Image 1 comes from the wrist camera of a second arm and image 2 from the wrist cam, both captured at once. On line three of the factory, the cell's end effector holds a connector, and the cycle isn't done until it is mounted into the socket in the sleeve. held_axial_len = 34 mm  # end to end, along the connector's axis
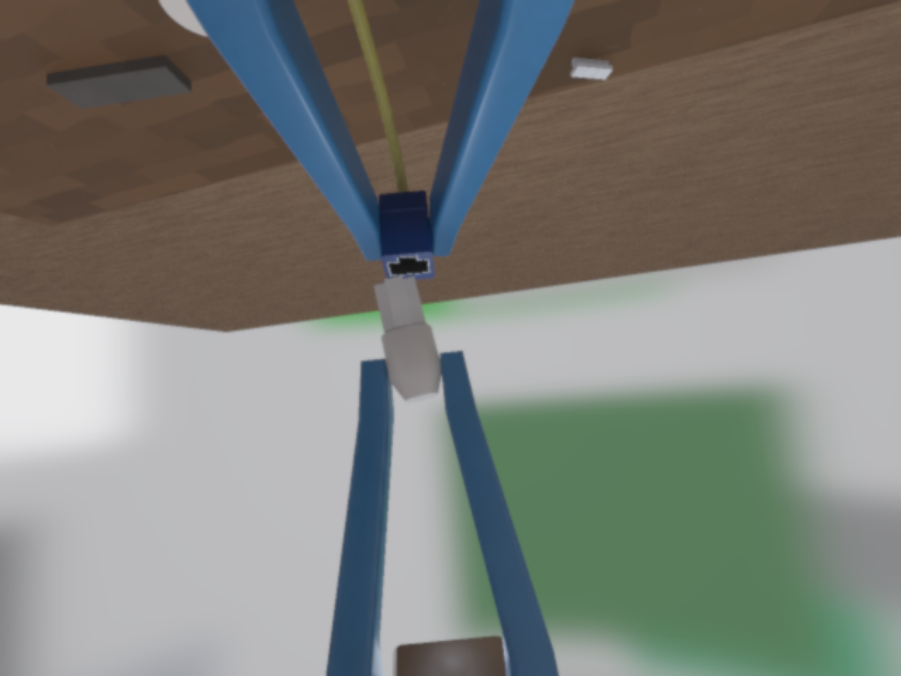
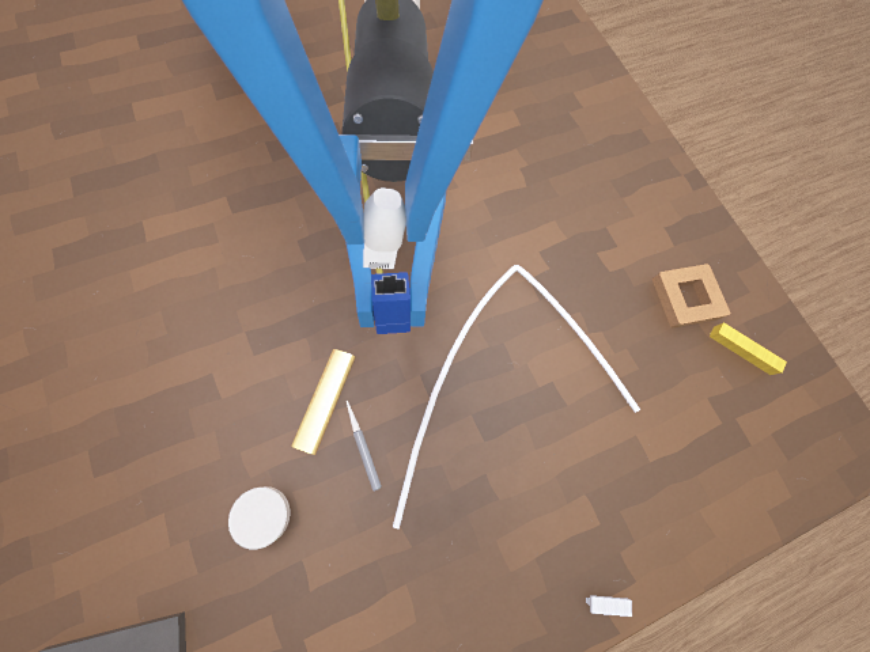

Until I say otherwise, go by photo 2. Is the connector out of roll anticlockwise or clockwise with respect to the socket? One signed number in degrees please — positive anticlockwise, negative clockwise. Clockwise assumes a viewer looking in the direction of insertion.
-1.0

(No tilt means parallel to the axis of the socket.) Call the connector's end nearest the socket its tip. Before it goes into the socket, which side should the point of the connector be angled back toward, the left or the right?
It should be angled back toward the right.

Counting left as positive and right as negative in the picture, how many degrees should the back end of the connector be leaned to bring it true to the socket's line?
8.6°

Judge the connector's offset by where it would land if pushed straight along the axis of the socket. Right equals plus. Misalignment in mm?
-4 mm

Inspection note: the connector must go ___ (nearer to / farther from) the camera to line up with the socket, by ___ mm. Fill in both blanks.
Nearer to, 6 mm

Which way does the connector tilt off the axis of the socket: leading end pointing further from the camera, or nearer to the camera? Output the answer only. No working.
Further
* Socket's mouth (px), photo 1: (409, 267)
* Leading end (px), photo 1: (395, 285)
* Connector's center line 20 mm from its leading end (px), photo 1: (410, 350)
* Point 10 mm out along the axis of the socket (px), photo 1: (411, 295)
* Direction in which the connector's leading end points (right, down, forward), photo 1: [-0.25, -0.93, 0.27]
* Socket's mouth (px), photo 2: (390, 286)
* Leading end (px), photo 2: (378, 261)
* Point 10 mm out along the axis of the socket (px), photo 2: (389, 270)
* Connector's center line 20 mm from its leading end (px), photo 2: (383, 227)
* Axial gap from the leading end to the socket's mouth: 9 mm
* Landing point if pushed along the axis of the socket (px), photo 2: (380, 277)
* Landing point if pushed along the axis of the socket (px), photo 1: (393, 258)

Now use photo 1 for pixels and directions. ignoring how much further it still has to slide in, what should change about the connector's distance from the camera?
make it farther

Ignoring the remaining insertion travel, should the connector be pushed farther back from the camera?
Yes.
